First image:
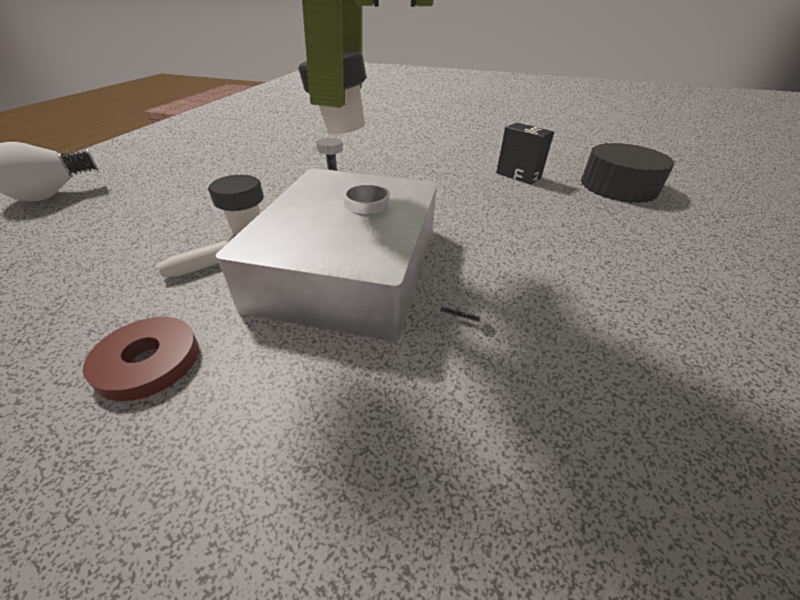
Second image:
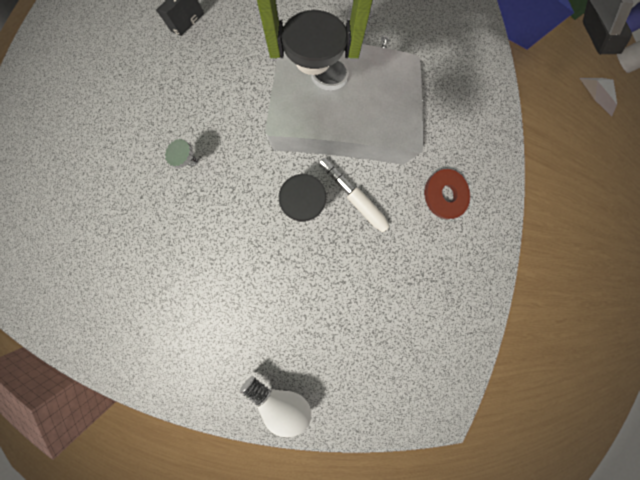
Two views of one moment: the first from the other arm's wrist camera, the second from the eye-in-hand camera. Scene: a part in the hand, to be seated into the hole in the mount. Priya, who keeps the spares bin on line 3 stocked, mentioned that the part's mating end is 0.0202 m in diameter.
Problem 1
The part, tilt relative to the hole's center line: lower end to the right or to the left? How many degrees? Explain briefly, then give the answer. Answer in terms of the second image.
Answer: Lower end at (312, 59)
20 mm back along its center line: (314, 41)
If it were straight, that would be at (313, 35)
The difference has a component of 1.4 px to the right
At about 2.23 px/mm, that's 1.4 / 2.23 = 0.6 mm
Its back end leans asin(0.6 / 20) = 2° that way, so its lower end points to the left
So: 2° left
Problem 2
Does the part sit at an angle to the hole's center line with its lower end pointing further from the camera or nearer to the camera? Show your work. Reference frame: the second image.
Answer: Lower end at (312, 59)
20 mm back along its center line: (314, 41)
If it were straight, that would be at (313, 35)
The difference has a component of 5.4 px nearer to the camera
At about 1.54 px/mm, that's 5.4 / 1.54 = 3.5 mm
Its back end leans asin(3.5 / 20) = 10° that way, so its lower end points further from the camera
So: further
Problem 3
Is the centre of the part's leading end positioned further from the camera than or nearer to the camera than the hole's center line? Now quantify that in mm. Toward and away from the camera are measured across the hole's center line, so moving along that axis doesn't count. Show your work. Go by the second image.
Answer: The second image: lower end at (312, 59), hole at (330, 71)
The first image: lower end at (346, 127), hole at (366, 193)
Let g be the gap along the axis, d the offset away from the second image's camera, and s the offset to the right in the second image
s ≈ -10.2 mm
In the second image it looks 5.3 mm out along the axis: 0.56 g + 0.83 d + 0.04 s = 5.3
In the first image it looks 30.2 mm out along the axis: 0.91 g - 0.12 d - 0.4 s = 30.2
Solving: g = 27.2 mm, d = -11.5 mm
So: 11.5 mm nearer
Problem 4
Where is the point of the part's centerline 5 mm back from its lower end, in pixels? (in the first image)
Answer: (343, 116)
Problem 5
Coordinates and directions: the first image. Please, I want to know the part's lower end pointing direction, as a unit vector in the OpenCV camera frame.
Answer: [0.16, 0.75, 0.65]
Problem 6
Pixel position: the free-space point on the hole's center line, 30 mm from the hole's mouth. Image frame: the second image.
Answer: (334, 41)
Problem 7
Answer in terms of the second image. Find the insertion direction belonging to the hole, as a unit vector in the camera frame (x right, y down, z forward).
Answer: [-0.03, -0.04, 1.00]
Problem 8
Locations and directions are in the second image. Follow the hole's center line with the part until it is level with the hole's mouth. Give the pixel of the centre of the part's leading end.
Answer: (312, 84)
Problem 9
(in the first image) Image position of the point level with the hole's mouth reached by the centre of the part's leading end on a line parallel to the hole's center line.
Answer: (350, 182)
